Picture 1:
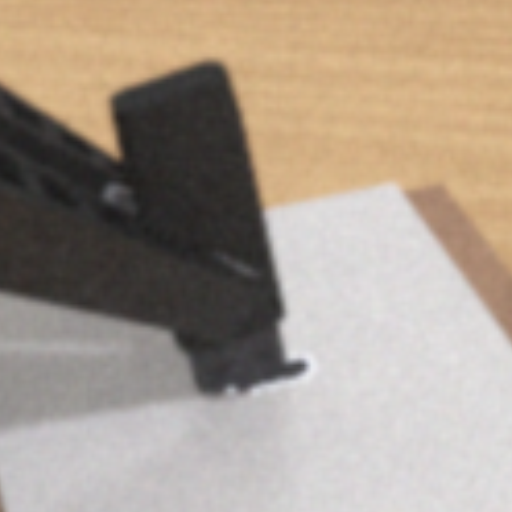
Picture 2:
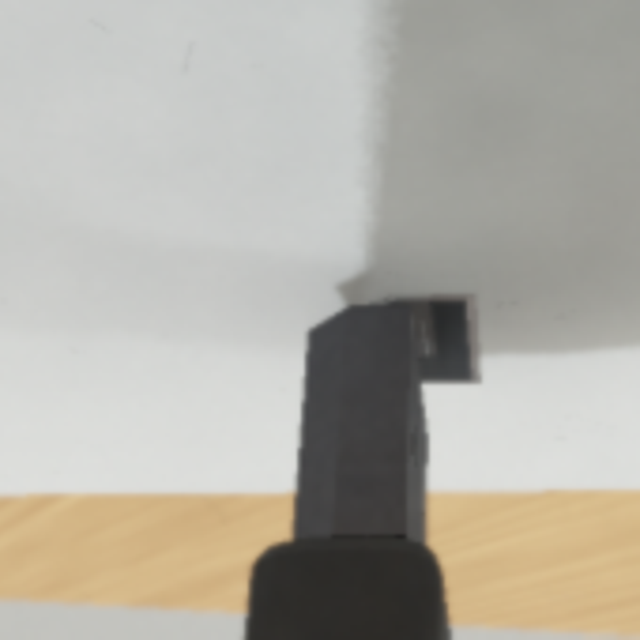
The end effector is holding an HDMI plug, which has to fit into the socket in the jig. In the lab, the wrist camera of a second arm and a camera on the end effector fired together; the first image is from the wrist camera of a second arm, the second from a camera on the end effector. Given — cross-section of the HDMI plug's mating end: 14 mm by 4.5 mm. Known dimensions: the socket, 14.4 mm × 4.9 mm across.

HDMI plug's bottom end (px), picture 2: [370, 371]

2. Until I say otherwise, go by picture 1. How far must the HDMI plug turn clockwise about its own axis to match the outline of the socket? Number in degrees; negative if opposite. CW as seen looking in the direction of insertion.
1

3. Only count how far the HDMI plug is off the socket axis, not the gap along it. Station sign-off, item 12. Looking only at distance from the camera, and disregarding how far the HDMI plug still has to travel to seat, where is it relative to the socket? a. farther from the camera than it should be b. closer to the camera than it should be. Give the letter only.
b

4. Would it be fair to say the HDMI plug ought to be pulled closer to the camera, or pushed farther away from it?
pushed
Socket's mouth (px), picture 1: [266, 375]
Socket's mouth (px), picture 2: [418, 343]

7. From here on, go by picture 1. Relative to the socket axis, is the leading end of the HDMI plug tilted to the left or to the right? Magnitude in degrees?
8° right

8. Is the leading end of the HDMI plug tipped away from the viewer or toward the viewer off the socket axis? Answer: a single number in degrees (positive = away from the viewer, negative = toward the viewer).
1
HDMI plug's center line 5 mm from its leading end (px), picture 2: [365, 491]
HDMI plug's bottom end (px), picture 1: [243, 376]
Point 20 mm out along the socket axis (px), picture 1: [259, 262]

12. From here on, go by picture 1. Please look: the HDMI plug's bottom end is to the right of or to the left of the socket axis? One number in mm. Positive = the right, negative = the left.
-3.4

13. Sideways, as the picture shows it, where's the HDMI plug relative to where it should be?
Too far left
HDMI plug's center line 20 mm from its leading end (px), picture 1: [214, 265]
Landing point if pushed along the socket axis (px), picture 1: [243, 388]
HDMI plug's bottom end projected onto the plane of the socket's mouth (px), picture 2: [372, 319]

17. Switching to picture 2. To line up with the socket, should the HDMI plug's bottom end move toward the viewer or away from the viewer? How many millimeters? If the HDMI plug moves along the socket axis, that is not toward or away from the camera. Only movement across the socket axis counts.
3.9 mm away

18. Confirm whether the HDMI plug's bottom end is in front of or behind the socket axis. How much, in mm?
3.9 mm in front
